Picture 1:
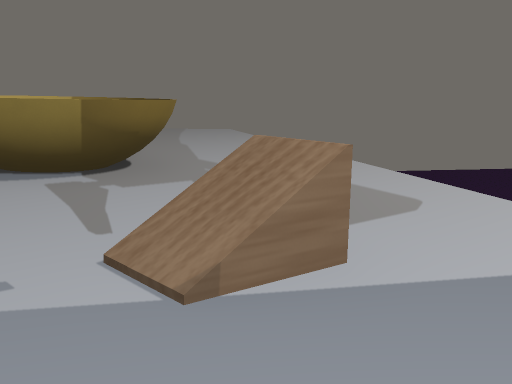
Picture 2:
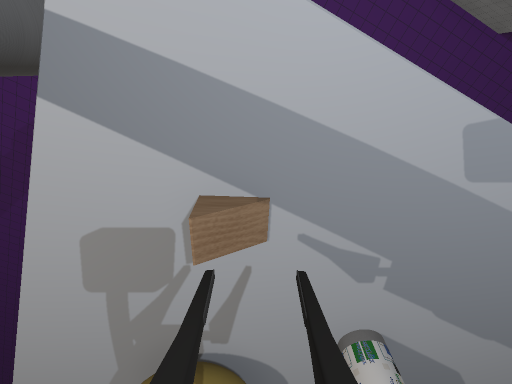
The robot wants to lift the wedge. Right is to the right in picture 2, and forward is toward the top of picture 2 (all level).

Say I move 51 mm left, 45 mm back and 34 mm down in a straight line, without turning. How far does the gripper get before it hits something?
All the way
